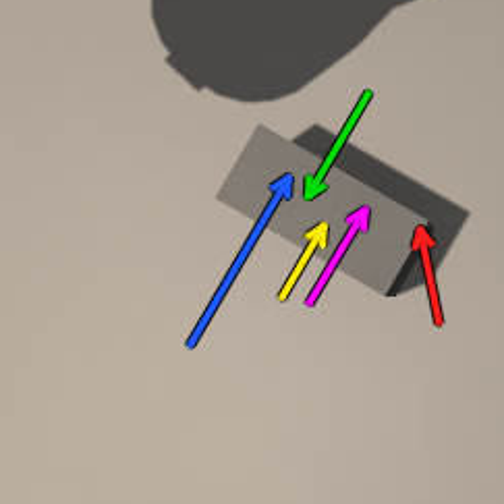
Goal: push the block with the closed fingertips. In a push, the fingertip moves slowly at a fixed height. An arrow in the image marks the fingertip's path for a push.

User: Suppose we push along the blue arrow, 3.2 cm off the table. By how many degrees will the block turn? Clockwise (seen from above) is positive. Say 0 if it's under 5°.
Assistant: 41
